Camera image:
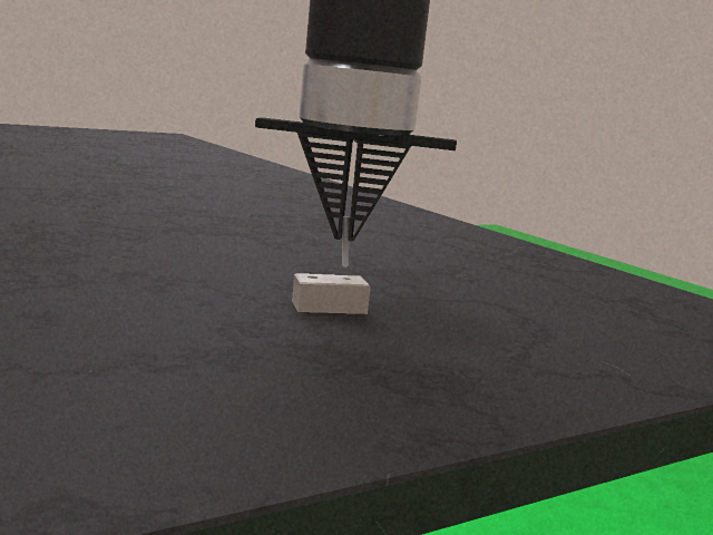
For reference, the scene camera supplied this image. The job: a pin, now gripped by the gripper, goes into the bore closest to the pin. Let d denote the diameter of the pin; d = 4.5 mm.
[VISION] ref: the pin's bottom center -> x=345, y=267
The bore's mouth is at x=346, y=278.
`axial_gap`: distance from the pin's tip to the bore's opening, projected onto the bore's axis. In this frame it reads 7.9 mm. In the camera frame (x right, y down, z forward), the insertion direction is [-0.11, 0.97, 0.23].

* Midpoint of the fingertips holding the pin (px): x=344, y=239
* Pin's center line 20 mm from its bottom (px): x=345, y=237
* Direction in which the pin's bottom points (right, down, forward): [-0.02, 0.97, 0.26]
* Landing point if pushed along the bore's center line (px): x=343, y=278

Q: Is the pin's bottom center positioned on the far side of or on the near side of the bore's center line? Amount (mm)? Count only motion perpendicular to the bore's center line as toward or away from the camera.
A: Hard to tell from this view: somewhere between 11.0 mm to the near side and 2.0 mm to the far side. A closer look or another angle would help.

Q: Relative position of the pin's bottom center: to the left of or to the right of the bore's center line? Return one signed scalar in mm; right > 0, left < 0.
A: -1.8

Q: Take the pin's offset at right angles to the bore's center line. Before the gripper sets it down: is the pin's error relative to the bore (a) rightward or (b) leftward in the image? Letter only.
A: b

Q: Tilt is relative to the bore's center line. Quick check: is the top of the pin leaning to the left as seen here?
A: Yes.
